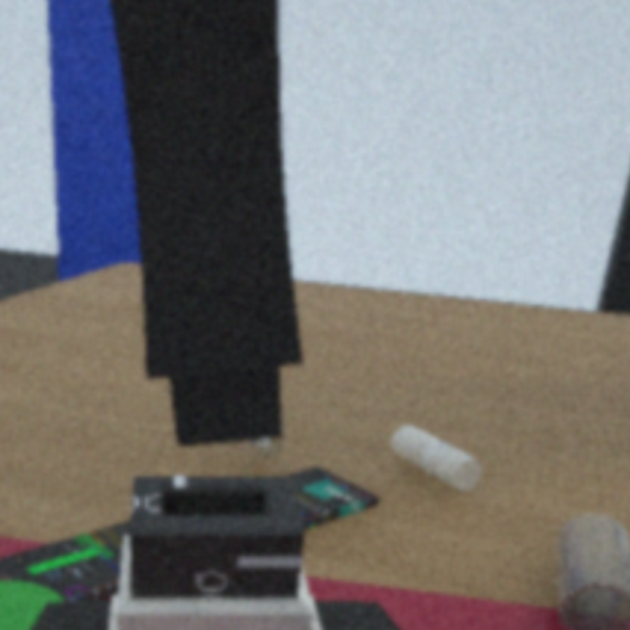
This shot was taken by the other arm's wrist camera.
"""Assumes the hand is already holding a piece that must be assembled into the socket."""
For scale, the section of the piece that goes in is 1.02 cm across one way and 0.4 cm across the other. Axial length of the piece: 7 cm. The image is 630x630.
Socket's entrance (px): [214, 501]
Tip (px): [228, 433]
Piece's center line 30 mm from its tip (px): [201, 95]
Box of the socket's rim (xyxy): [162, 489, 268, 514]
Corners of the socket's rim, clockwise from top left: [162, 489], [264, 489], [268, 514], [162, 514]
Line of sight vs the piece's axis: 63°
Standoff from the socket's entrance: 11.4 mm
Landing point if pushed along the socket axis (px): [224, 531]

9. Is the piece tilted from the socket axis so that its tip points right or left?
Right

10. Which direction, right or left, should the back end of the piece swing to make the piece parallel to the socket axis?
Right

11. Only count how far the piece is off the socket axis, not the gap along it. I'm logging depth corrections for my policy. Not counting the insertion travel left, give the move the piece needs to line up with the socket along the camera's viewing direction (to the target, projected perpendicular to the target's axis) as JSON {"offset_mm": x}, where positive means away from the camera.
{"offset_mm": 5.8}

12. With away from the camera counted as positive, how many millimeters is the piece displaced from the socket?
-5.8 mm
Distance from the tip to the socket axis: 6.0 mm
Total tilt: 6°
